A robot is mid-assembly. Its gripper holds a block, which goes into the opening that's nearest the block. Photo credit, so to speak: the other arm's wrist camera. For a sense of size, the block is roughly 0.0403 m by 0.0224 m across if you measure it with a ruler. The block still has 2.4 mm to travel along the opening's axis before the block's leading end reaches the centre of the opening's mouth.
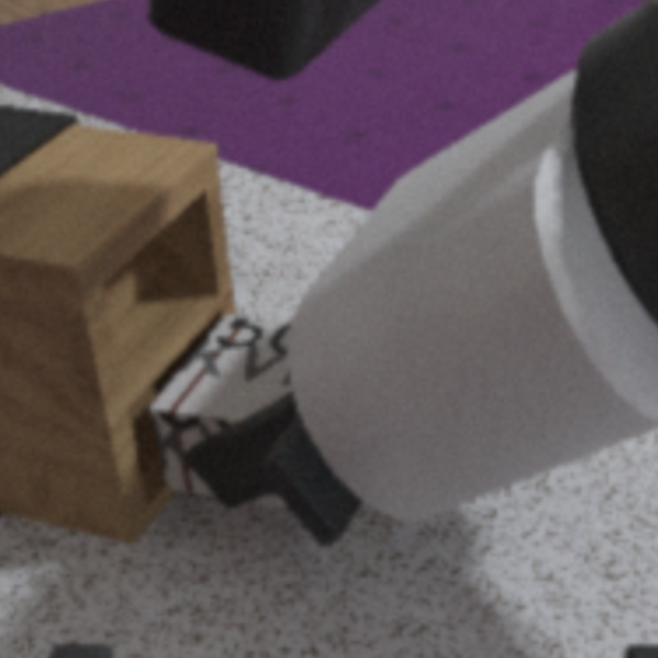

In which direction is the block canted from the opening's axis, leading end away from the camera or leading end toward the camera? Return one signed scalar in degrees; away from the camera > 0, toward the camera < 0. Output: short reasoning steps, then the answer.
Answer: If it were straight, the block would be seen about 64° from end-on
It's seen about 63° from end-on
Its back end leans 64 - 63 = 1° toward the camera, so its leading end points away from the camera
So: 1

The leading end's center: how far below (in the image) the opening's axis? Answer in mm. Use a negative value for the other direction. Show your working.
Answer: Leading end at [198, 399], opening at [185, 405]
Gap along the axis ≈ 2.4 mm
Pushed straight in, it lands at [188, 397]
Its miss has a component of 8.0 px up in the image
Scale that way ≈ 4.26 px/mm
Offset = 8.0 / 4.26 = 1.9 mm
So: -1.9

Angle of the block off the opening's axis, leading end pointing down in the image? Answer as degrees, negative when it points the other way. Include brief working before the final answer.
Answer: Leading end at [198, 399]
10 mm back along its center line: [236, 405]
If it were straight, that would be at [236, 407]
The difference has a component of 2.3 px up in the image
At about 4.3 px/mm, that's 2.3 / 4.3 = 0.5 mm
Its back end leans asin(0.5 / 10) = 3° that way, so its leading end points down in the image
So: 3

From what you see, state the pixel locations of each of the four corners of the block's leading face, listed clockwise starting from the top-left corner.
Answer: [226, 314], [240, 392], [168, 488], [148, 407]

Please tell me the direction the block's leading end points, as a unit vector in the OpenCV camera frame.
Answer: [-0.95, -0.16, 0.28]

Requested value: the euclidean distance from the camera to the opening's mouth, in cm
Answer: 30.6 cm

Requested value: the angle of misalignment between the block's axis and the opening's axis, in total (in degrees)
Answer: 3°
